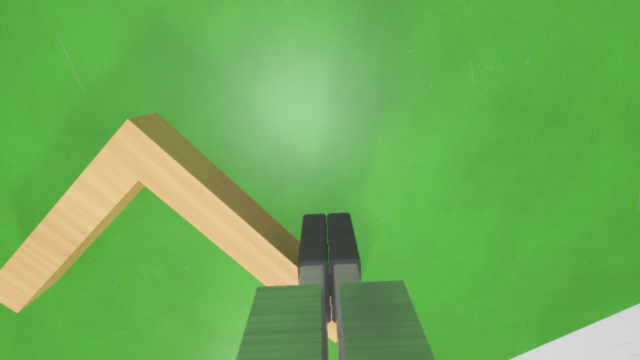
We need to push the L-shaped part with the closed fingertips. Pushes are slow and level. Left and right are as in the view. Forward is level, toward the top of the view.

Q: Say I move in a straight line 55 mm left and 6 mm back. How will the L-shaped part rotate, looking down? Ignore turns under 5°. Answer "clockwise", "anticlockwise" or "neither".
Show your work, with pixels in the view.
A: The push goes from [327, 239] to [207, 250].
In the view, it goes mostly left.
The center of mass is at [177, 231]. Projected to the push's height, it's at [172, 236].
The push's line passes below the center of mass.
Pushing left, below the center of mass, turns it clockwise.
Answer: clockwise
